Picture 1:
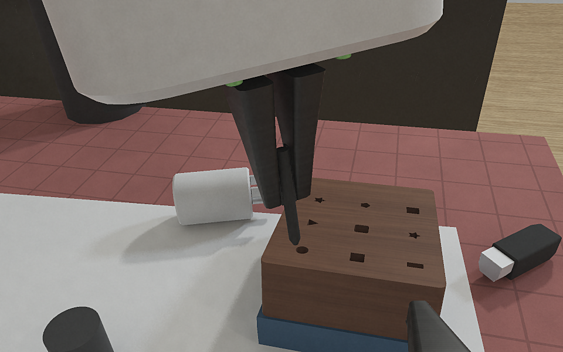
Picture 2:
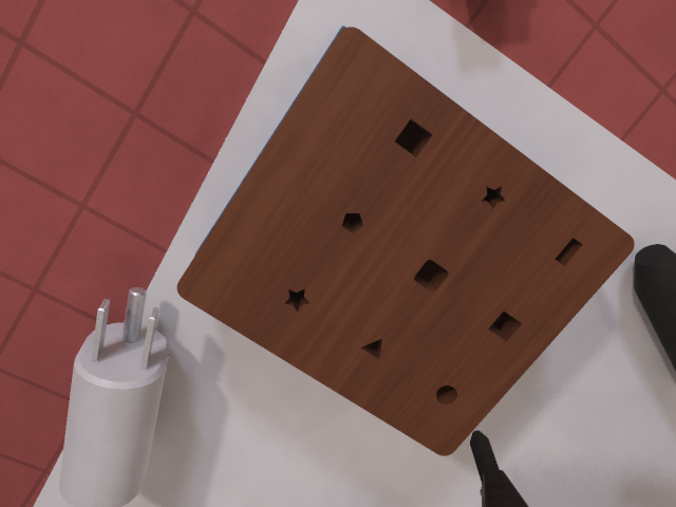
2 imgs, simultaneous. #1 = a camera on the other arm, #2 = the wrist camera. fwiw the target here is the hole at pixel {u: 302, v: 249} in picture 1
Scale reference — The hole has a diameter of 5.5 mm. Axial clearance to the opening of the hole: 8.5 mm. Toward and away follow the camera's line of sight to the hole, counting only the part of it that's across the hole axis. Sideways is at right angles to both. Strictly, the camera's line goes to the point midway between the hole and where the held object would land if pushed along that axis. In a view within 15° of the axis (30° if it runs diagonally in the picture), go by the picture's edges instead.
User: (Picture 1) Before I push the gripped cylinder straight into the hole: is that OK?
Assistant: Not yet. Swing the gripped cylinder's tail end 8 degrees right and 4 degrees away from the camera, pivoting on its tip. Move the gripped cylinder 2.8 mm right and 8.0 mm away from the camera. Then guide it straight in.
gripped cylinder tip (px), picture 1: (295, 243)
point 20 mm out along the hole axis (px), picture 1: (303, 209)
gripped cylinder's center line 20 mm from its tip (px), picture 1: (289, 202)
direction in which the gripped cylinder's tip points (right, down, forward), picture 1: [0.13, 0.86, 0.49]
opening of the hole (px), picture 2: (446, 395)
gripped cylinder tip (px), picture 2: (476, 433)
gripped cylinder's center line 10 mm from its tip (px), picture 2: (486, 465)
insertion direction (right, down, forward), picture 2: [-0.01, -0.30, 0.96]
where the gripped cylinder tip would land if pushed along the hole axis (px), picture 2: (468, 414)
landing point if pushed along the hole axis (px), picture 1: (295, 260)
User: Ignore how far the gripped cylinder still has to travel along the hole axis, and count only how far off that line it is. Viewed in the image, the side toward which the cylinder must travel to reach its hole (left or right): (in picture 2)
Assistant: Left
